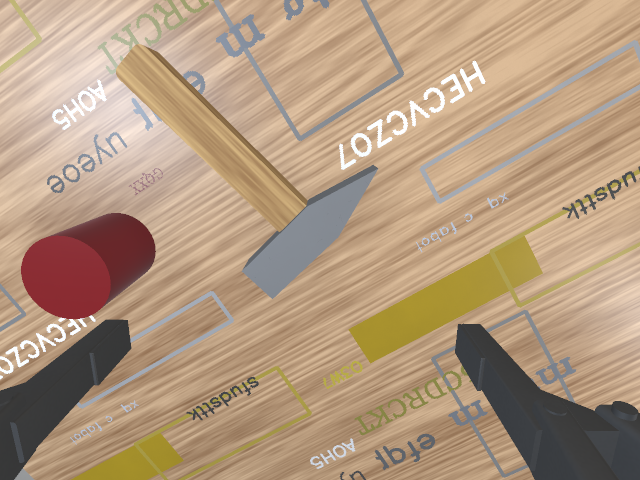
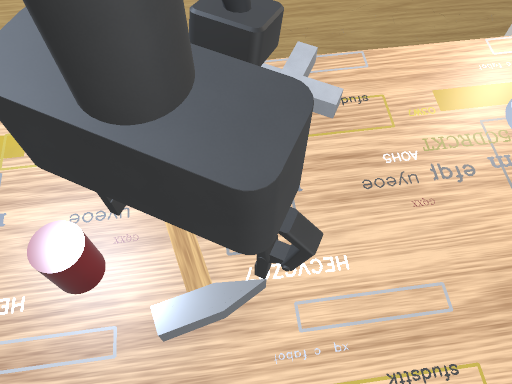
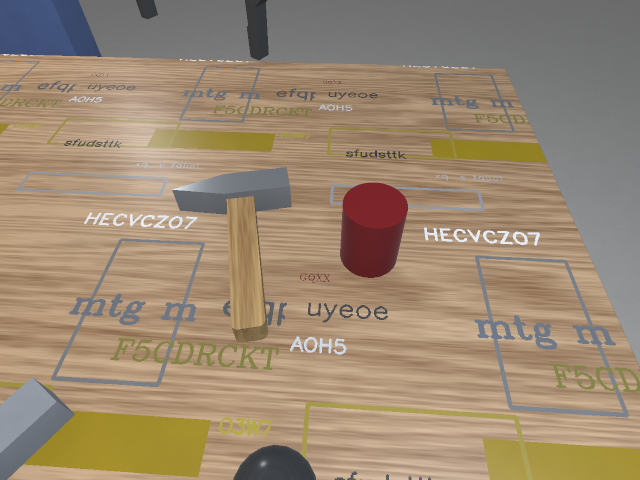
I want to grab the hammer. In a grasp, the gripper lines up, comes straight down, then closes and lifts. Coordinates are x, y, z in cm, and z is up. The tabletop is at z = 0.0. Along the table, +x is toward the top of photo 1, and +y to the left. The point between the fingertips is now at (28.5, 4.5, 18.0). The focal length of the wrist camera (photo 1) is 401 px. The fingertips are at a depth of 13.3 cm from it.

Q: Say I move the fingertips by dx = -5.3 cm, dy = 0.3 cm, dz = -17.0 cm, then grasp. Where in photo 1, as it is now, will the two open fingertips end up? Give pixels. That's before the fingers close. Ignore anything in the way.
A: (237, 287) and (376, 289)

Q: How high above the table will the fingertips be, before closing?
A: 1.0 cm

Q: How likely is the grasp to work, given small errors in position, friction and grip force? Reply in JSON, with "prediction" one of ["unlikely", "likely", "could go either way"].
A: {"prediction": "unlikely"}

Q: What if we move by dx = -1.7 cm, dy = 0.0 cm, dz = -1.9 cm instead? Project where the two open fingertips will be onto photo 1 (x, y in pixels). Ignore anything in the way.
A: (158, 349) and (436, 352)

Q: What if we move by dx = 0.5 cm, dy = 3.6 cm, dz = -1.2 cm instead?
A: (43, 305) and (344, 308)

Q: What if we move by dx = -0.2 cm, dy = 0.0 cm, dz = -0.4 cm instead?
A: (136, 332) and (451, 336)

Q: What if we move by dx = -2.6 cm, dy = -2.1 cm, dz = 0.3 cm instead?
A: (196, 406) and (513, 410)

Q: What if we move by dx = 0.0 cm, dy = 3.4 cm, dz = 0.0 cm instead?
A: (27, 333) and (351, 337)

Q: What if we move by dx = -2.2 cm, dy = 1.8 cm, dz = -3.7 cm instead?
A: (134, 337) and (382, 340)

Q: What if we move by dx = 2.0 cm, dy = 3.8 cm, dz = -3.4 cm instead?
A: (69, 247) and (338, 249)
